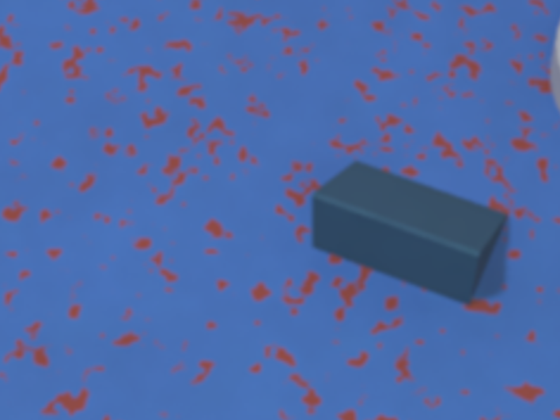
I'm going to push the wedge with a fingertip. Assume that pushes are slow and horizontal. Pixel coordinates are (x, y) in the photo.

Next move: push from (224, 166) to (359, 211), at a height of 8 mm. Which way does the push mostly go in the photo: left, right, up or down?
right

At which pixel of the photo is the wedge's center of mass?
(406, 227)

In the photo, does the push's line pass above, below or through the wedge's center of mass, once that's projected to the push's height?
Through it

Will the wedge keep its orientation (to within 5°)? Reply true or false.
true
